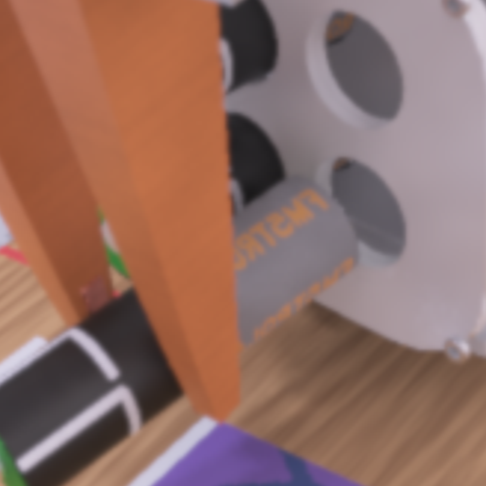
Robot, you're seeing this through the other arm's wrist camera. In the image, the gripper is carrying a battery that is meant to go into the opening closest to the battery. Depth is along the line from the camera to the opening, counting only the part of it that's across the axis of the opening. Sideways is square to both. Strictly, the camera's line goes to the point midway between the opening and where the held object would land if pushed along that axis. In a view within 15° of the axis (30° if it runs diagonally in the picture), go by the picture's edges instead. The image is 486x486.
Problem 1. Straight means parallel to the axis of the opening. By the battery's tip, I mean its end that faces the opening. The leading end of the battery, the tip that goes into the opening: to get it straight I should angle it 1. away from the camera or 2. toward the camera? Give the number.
1
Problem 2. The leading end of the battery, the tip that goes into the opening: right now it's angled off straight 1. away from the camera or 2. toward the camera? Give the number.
2
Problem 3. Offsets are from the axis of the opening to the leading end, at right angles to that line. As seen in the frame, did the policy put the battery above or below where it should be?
Above
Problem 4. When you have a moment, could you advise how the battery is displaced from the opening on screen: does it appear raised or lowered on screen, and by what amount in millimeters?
Raised, 1.9 mm
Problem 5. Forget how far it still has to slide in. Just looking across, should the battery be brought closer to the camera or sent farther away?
closer
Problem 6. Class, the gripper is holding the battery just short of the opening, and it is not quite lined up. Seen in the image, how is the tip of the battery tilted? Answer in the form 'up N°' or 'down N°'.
up 3.2°
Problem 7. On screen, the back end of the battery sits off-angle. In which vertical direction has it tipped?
Down
